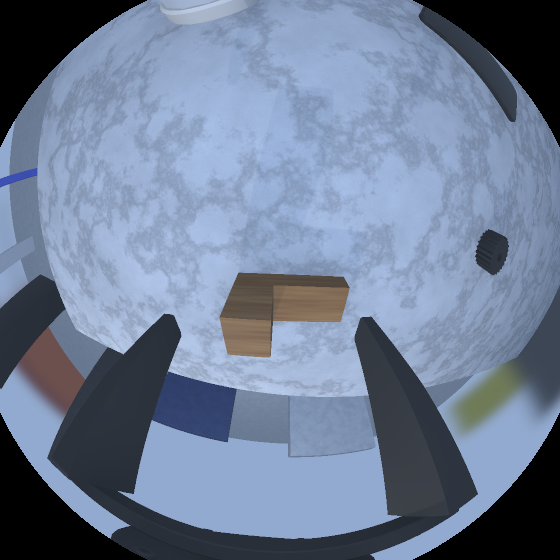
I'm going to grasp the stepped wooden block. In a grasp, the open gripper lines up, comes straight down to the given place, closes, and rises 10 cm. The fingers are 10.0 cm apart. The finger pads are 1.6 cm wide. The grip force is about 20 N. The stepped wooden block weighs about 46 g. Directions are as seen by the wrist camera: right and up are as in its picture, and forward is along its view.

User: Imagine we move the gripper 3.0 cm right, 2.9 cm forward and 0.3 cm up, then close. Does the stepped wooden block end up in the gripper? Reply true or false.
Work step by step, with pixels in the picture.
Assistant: Open fingertips: [238, 313] and [379, 311]
Their height above the table: 3.1 cm
Way in: a finger hits the stepped wooden block at [226, 343].
Answer: false

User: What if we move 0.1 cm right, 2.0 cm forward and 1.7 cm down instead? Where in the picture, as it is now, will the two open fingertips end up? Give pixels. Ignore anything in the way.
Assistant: [195, 342] and [345, 345]

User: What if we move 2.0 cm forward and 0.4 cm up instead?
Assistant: [191, 311] and [345, 313]

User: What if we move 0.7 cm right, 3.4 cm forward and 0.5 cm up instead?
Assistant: [209, 307] and [349, 308]

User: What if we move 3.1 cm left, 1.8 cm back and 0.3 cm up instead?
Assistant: [118, 319] and [304, 333]
